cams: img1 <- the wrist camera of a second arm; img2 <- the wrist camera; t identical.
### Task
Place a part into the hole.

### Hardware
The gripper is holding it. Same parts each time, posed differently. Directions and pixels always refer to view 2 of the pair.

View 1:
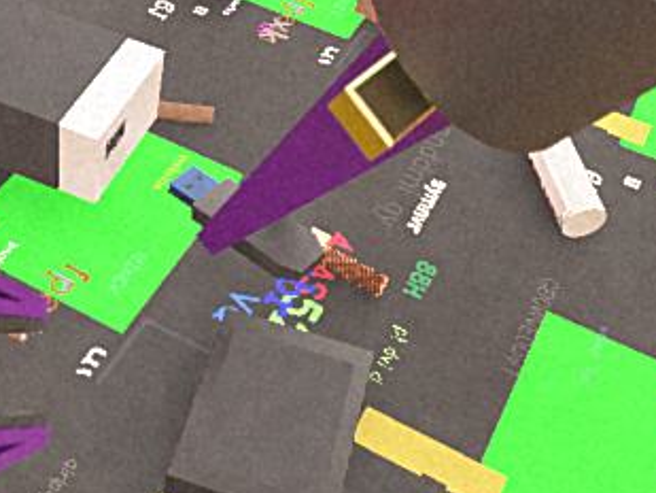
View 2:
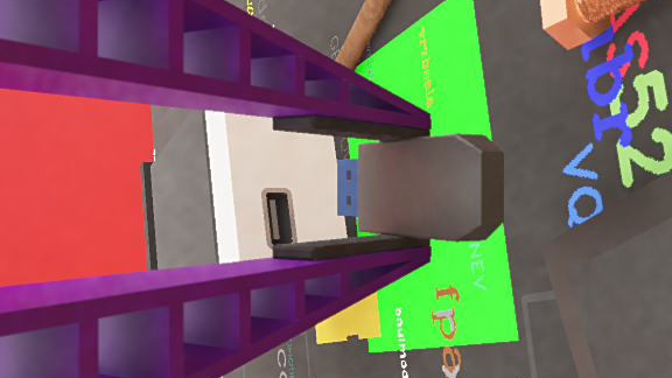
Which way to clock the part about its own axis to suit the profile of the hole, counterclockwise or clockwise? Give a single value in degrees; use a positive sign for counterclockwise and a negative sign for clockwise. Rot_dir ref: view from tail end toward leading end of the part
0
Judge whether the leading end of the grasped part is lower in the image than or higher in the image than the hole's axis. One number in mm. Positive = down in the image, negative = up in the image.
-1.4
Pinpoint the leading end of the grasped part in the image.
(346, 187)
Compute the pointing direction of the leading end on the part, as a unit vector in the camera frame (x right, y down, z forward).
[-0.57, 0.00, 0.82]

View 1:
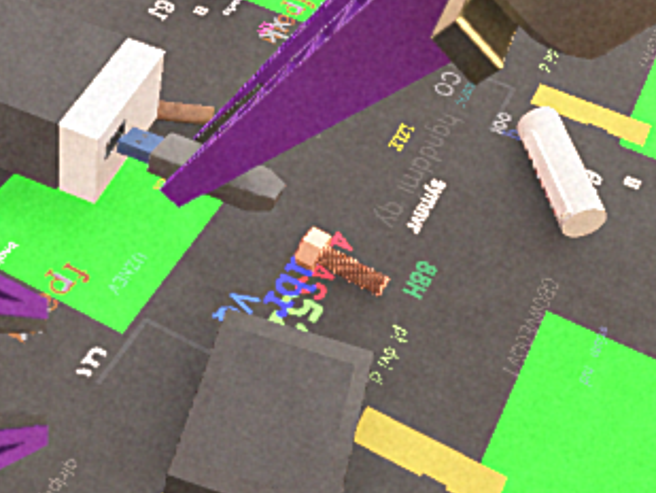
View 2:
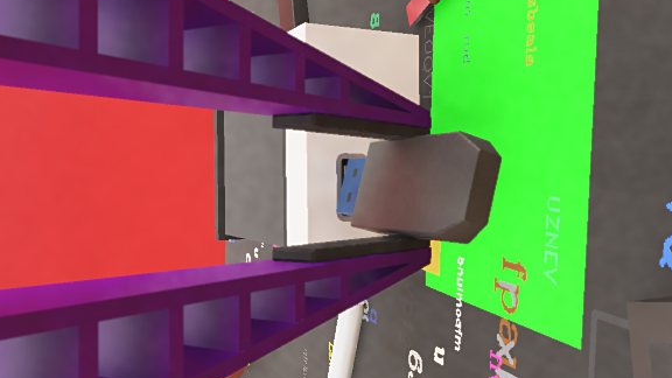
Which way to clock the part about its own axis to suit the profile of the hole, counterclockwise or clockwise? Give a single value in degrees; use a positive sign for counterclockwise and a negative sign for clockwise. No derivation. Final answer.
+15
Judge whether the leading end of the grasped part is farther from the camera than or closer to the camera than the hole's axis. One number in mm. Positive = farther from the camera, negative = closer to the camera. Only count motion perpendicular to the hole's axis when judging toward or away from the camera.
-1.7
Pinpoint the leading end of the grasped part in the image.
(351, 187)
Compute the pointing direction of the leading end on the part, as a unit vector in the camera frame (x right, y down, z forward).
[-0.53, 0.00, 0.85]

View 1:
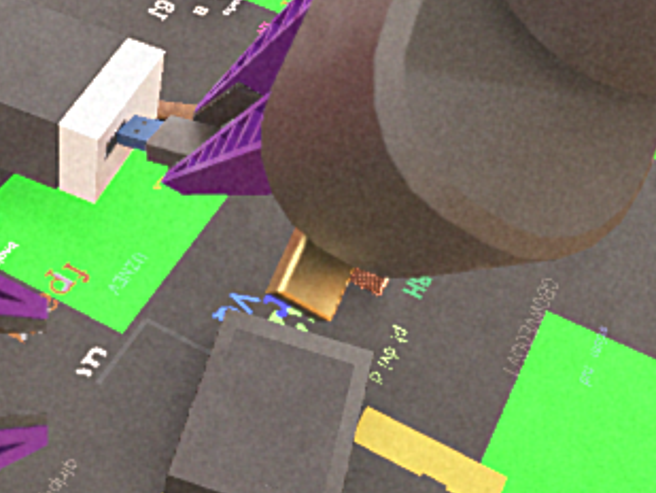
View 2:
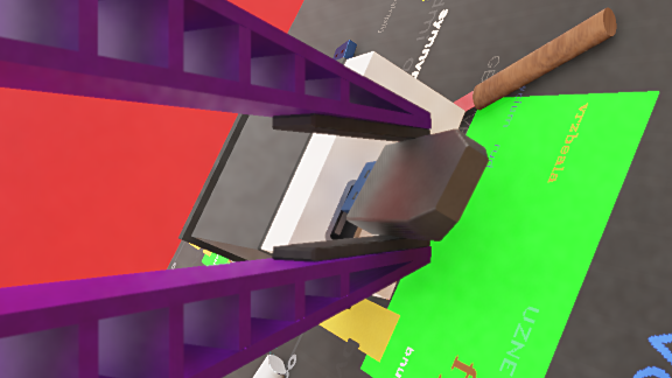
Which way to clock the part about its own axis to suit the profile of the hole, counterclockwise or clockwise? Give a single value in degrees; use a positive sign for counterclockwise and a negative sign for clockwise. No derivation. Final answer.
+4
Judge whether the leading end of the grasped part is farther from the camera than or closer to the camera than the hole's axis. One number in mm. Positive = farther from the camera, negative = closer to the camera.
+2.1
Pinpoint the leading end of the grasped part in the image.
(362, 190)
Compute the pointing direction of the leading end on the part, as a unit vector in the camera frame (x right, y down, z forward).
[-0.42, 0.02, 0.91]

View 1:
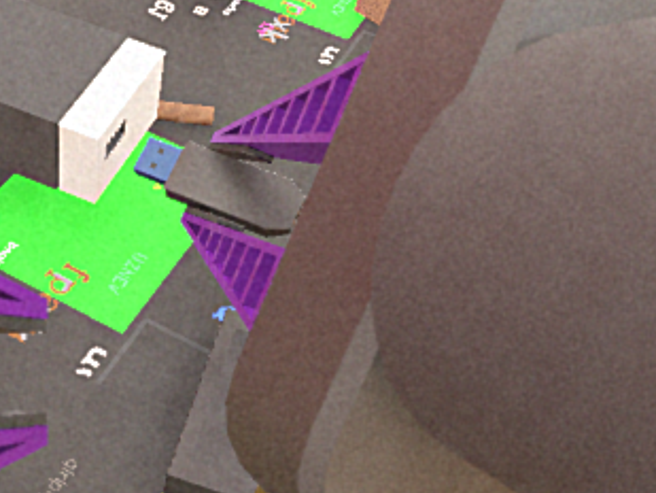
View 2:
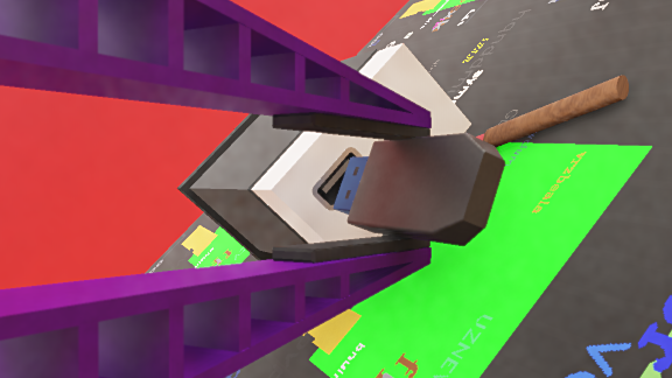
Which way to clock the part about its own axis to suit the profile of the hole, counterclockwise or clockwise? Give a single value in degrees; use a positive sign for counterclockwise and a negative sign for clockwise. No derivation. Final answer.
-23
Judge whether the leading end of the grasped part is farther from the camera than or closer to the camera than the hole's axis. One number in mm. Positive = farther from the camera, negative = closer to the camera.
-2.9
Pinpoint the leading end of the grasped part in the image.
(350, 186)
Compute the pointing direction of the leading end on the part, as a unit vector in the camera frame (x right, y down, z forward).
[-0.53, -0.02, 0.85]
